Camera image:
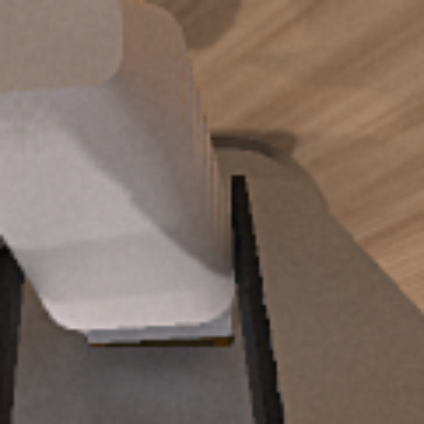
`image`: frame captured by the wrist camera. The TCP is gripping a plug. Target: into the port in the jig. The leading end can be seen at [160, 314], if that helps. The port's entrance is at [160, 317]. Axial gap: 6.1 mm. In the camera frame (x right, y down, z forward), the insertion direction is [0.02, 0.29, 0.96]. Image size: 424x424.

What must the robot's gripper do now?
Swing the plug's tail end 8° to the right and 5° toward the bottom of the picture, pivoting on its leading end. Shift the plug 1.2 mm toward the top of the picture. Then guide it straight in.
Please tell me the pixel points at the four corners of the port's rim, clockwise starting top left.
[86, 288], [233, 287], [234, 346], [86, 347]
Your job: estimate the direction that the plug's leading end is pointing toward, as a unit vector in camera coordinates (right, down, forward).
[0.16, 0.37, 0.91]
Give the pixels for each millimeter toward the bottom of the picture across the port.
11.3
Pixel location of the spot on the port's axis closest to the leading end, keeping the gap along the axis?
[160, 300]
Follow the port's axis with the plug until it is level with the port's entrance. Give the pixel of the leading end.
[160, 330]
